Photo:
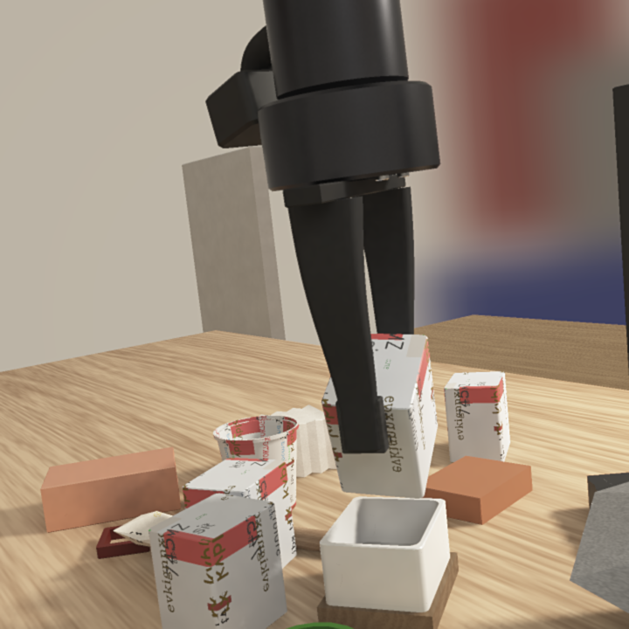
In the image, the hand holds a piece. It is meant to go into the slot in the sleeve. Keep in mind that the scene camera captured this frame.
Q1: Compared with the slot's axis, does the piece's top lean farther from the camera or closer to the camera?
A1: closer
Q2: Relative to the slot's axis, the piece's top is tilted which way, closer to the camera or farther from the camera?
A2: closer
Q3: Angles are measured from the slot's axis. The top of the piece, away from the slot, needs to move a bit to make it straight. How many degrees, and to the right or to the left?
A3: 3.0° to the right
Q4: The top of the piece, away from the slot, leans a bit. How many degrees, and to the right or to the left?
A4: 3.0° to the left
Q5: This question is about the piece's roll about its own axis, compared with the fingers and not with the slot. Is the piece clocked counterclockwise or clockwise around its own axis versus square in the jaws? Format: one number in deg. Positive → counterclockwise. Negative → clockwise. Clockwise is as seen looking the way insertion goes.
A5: 1.2
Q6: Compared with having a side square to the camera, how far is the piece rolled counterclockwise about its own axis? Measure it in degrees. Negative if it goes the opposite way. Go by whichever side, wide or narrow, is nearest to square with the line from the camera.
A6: -17.6
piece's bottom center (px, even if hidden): (390, 456)
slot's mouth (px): (384, 520)
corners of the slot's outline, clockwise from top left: (357, 497), (440, 500), (417, 546), (323, 542)
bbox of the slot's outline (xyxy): [323, 497, 440, 546]
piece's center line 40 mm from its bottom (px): (379, 387)
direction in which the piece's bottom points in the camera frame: [0.17, 0.80, 0.58]
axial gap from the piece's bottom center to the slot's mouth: 29 mm
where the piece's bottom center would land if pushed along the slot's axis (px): (397, 520)
